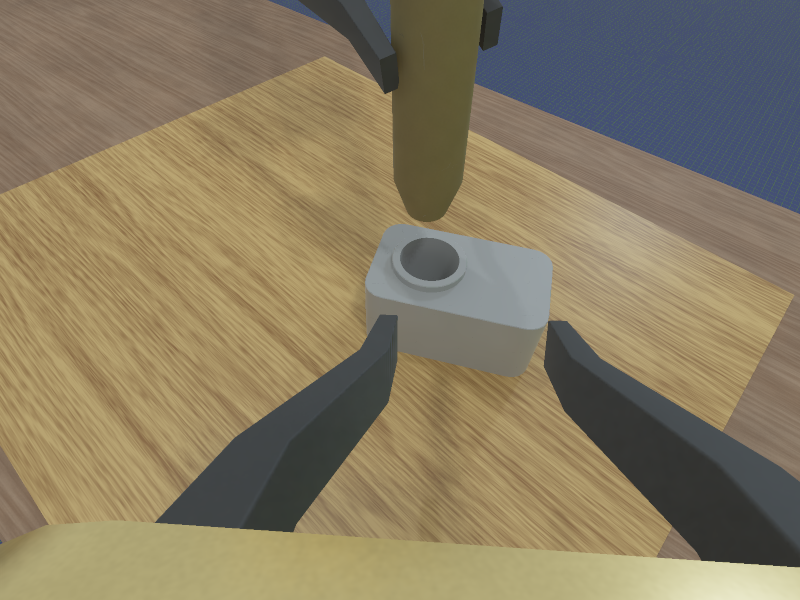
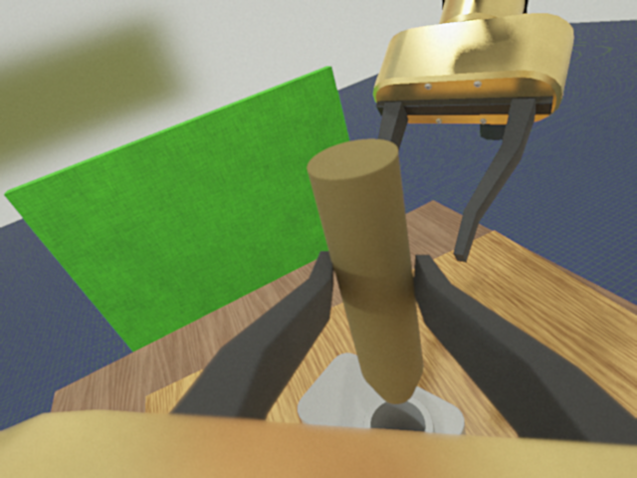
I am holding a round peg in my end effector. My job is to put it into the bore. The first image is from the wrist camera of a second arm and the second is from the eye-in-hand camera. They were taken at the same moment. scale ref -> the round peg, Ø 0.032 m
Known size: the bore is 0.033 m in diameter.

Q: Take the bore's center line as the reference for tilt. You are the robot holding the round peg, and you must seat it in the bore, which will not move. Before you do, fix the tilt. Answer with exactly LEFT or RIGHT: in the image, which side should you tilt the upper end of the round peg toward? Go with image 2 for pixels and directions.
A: LEFT
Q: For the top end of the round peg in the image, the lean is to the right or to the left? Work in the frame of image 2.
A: right
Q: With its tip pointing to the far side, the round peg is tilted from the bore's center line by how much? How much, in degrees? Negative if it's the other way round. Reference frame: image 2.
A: 0
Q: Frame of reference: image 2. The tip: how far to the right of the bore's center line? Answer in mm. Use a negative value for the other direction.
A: 4.9
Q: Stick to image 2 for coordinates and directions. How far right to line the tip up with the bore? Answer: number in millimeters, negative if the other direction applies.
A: -4.9
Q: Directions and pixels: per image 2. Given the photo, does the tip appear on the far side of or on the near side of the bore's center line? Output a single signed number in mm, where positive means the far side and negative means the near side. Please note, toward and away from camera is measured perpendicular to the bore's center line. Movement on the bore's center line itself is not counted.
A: -1.0
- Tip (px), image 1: [426, 208]
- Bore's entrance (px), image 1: [429, 258]
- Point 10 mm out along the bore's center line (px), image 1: [431, 245]
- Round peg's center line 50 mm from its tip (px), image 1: [431, 115]
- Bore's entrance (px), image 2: [397, 424]
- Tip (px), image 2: [395, 387]
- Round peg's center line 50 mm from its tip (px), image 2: [383, 323]
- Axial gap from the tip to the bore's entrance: 37.3 mm
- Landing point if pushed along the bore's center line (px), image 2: [405, 424]
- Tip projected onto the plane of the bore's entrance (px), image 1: [421, 260]
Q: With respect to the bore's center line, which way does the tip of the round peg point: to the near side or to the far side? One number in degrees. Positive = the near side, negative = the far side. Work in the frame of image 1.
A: -1
